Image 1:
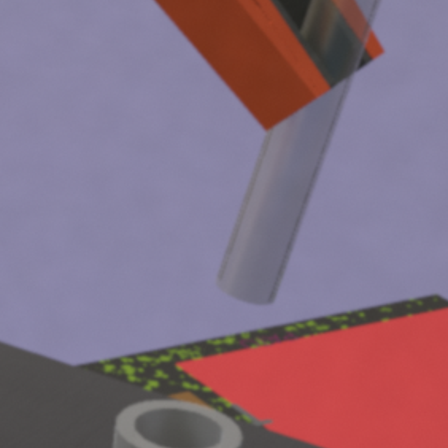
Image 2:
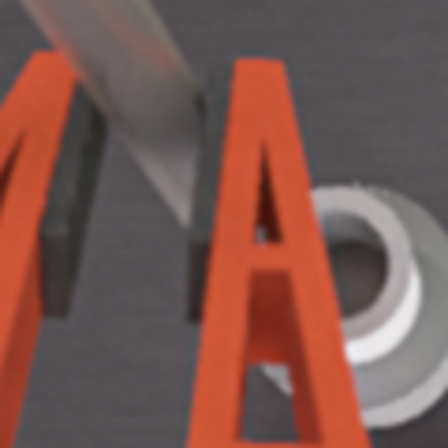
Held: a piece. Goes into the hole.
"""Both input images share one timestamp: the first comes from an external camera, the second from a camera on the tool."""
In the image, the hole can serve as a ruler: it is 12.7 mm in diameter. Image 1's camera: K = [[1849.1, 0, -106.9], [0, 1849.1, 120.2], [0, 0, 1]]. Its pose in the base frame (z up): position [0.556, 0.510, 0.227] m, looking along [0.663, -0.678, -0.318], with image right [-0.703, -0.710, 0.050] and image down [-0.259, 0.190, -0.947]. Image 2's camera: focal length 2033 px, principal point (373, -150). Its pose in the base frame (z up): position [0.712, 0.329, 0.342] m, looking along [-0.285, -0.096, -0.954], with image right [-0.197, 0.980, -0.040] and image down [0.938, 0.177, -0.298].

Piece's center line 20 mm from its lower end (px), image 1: (289, 163)

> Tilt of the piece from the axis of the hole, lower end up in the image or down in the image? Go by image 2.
Down
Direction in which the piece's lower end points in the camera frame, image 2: [0.13, 0.46, 0.88]
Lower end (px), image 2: (228, 215)
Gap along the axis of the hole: 19.0 mm
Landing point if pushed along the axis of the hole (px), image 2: (246, 236)
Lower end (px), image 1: (244, 290)
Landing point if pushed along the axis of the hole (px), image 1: (230, 409)
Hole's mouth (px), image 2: (335, 265)

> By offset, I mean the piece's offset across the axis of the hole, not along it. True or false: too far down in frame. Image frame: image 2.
False

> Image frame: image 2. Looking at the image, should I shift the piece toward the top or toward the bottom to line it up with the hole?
Shift it toward the bottom of the image.
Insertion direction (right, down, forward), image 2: [0.04, 0.30, 0.95]
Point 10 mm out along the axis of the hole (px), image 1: (185, 365)
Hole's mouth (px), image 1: (178, 429)

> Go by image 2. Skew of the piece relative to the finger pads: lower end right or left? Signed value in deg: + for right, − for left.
10
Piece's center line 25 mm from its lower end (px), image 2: (177, 137)

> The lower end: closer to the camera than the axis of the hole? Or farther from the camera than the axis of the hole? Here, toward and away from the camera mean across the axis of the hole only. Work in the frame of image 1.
Farther

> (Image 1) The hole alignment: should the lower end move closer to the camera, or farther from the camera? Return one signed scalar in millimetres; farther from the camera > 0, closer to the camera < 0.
-8.4
